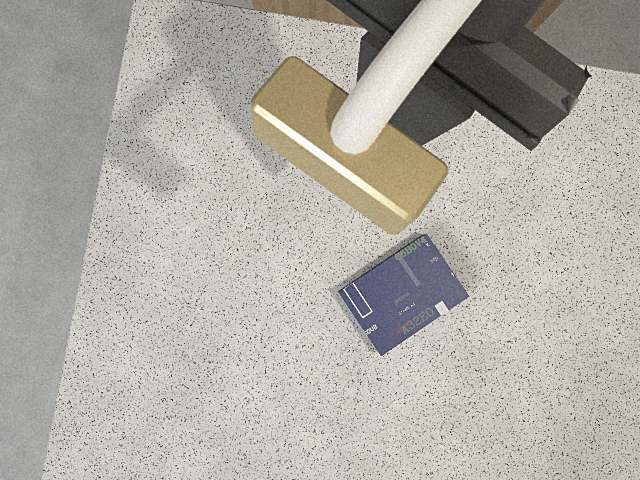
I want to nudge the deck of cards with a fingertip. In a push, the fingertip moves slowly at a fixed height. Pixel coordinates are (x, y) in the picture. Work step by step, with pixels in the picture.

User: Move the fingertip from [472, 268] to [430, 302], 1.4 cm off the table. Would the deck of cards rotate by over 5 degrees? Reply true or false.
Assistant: Center of mass: [402, 293]
Looking along the push, its line passes 2.0 cm left of the center of mass.
Pushing on the left turns it clockwise.
Answer: true
